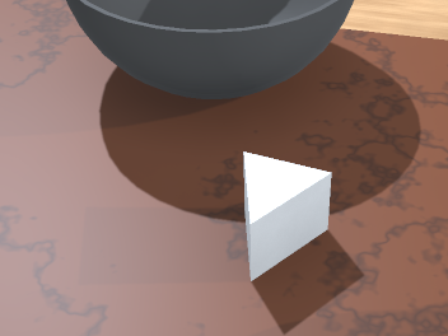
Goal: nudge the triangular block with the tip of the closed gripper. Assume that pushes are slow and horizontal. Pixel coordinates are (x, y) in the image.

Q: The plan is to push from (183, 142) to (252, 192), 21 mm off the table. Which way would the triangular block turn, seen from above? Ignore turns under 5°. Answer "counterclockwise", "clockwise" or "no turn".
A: clockwise
